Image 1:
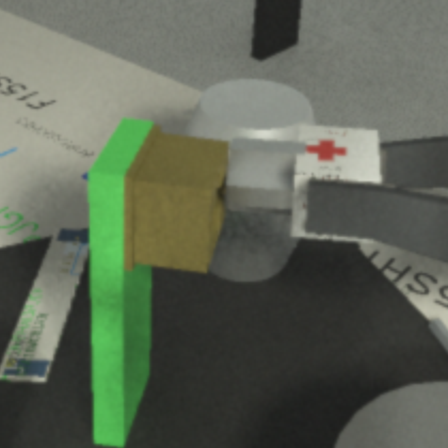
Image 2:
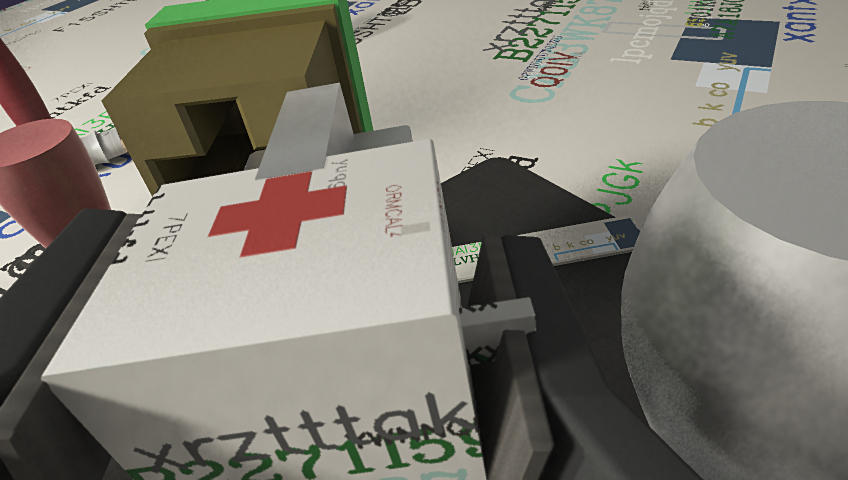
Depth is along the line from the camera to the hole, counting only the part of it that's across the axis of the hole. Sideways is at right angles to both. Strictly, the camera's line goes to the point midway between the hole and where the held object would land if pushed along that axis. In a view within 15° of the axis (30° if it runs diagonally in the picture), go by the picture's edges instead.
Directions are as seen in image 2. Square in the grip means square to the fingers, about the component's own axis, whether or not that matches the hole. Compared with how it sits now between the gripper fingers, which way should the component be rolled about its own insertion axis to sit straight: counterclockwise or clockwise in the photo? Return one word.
clockwise
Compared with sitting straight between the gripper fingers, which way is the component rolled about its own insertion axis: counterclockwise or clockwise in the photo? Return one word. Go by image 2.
counterclockwise
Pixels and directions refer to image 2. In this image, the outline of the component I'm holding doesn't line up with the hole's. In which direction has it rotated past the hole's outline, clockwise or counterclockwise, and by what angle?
Counterclockwise, 2°.
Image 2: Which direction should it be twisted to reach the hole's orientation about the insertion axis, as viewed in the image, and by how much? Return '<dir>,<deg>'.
clockwise,2
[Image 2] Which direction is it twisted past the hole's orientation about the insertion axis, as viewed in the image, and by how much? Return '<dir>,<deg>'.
counterclockwise,2
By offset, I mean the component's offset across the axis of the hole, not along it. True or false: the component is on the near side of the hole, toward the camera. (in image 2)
True
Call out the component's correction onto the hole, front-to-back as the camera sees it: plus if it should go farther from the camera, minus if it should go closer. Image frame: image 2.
+11 mm
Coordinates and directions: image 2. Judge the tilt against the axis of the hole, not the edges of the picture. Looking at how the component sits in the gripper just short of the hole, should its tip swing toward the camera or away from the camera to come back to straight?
Its tip should swing 3° toward the camera.
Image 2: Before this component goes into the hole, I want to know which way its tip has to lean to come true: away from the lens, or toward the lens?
Toward the lens
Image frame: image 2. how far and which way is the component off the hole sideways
15 mm right
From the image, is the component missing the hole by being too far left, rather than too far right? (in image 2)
No
